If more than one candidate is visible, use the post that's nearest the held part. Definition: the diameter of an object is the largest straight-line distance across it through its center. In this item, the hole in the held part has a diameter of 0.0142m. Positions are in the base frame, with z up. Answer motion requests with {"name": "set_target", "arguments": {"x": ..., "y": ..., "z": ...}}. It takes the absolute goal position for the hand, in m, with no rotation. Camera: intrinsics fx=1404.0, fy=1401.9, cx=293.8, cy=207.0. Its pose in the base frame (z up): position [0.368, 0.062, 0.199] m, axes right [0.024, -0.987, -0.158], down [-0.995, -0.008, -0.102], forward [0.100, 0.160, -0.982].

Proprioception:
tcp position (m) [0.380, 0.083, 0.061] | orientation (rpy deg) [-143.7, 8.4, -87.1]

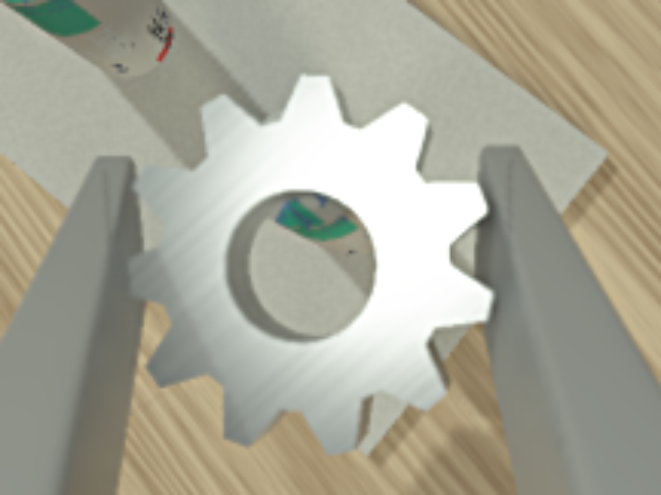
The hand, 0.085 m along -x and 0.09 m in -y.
{"name": "set_target", "arguments": {"x": 0.295, "y": -0.007, "z": 0.061}}

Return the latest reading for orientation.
[-143.7, 8.4, -87.1]
